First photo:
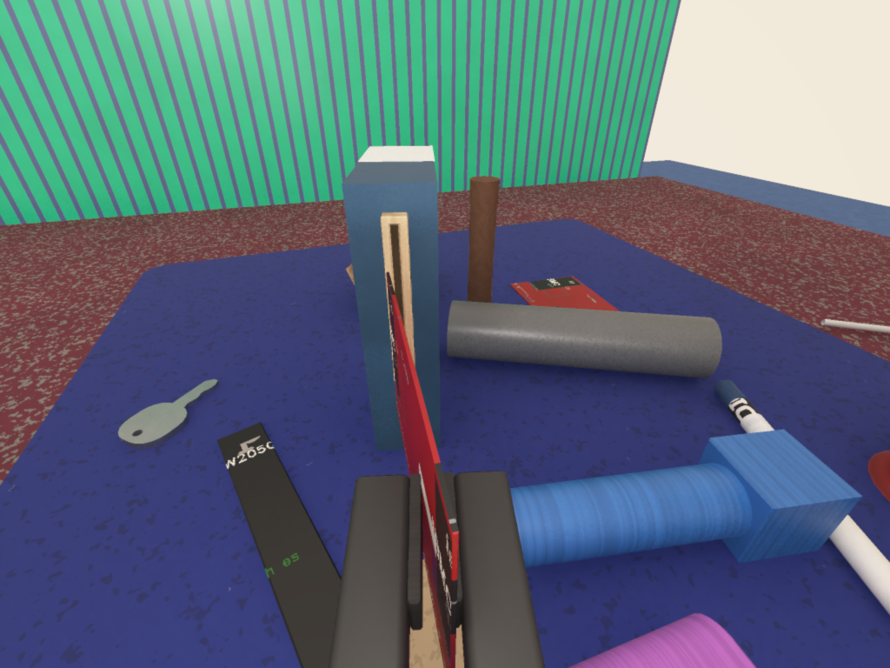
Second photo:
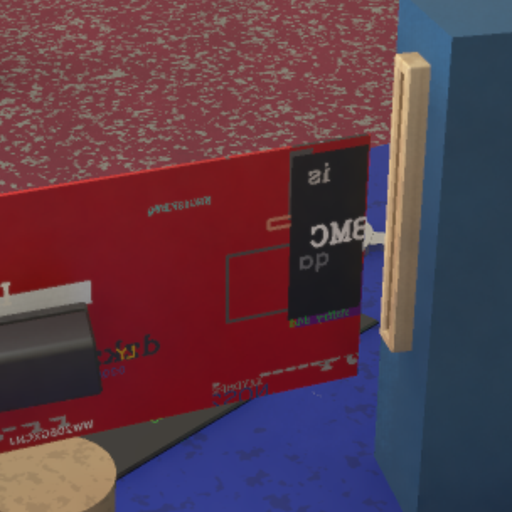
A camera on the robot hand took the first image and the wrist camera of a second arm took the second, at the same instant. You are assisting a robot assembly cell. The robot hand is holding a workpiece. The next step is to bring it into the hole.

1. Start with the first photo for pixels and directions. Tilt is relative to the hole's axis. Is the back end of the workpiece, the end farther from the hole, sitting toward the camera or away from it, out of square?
Toward the camera

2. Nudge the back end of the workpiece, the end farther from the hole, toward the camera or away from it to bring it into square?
Away from it

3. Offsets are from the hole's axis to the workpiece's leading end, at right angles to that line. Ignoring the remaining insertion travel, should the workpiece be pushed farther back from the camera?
No.
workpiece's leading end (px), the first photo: (393, 347)
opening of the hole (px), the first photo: (400, 309)
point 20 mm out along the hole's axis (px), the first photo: (396, 342)
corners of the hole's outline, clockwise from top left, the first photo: (389, 225), (398, 225), (408, 376), (400, 377)
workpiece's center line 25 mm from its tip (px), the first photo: (403, 394)
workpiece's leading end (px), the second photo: (363, 259)
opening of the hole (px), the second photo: (392, 209)
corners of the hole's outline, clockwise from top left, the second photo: (398, 70), (403, 75), (387, 336), (383, 329)
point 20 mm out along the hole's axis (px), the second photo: (291, 220)
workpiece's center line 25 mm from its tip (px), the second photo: (245, 282)
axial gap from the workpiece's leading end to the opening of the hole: 4.5 mm
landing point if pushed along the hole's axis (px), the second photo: (385, 257)
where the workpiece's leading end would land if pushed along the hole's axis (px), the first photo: (394, 339)

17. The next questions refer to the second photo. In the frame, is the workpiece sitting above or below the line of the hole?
Below

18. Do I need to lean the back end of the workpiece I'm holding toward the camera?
No.

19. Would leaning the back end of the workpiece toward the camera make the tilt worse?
Yes
